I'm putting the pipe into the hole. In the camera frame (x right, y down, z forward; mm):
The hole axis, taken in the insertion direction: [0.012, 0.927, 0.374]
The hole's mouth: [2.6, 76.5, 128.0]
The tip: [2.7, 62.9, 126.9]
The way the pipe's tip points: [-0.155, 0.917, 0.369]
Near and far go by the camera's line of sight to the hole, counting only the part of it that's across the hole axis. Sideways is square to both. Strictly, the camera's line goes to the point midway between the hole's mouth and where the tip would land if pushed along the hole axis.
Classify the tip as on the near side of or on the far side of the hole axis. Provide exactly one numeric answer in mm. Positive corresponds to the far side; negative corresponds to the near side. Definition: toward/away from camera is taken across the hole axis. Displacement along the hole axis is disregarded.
4
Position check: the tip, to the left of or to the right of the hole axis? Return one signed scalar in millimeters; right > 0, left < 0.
0
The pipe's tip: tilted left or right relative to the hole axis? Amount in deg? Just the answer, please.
9.6 degrees left
